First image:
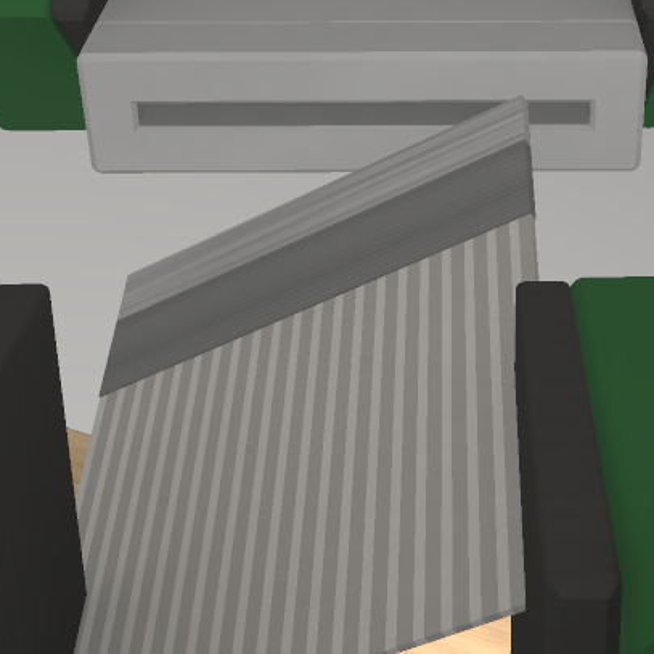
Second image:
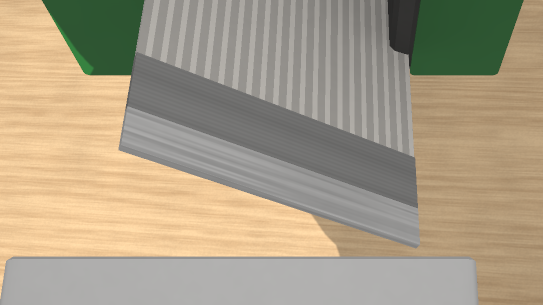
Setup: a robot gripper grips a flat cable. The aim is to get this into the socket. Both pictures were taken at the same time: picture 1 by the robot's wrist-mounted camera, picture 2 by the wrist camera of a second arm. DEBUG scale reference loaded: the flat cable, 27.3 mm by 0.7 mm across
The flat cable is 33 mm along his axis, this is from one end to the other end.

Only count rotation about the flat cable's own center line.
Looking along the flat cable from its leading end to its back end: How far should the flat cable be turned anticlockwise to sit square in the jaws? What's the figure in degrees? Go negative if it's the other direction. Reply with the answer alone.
29
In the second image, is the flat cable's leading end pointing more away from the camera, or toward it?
Toward
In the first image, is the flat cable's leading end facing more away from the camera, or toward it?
Away
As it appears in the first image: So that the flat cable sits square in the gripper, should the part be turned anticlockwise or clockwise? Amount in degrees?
Clockwise, 29°
